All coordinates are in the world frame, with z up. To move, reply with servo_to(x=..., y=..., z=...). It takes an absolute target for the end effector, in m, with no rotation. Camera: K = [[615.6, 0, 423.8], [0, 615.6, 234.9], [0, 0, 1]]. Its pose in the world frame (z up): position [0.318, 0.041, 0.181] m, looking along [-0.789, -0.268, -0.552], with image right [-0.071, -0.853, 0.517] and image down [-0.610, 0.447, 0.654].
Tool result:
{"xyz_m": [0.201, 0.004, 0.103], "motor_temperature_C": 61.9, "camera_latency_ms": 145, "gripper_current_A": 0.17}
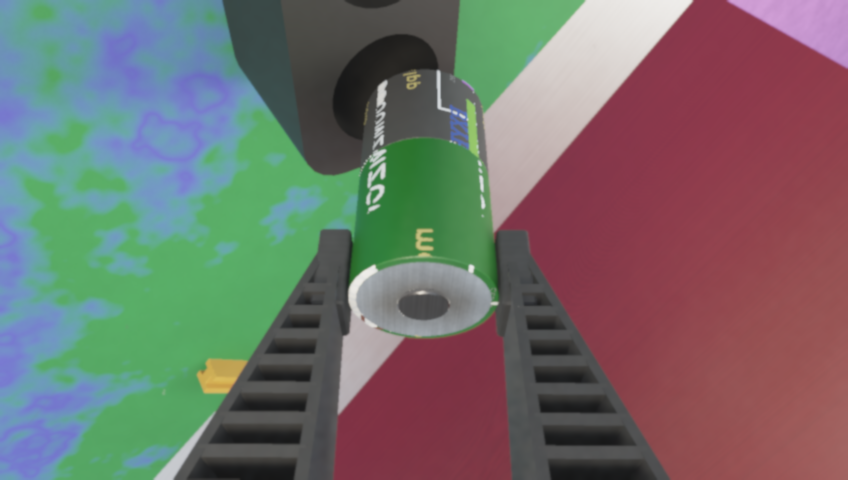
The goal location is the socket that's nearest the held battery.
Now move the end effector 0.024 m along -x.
servo_to(x=0.177, y=0.004, z=0.103)
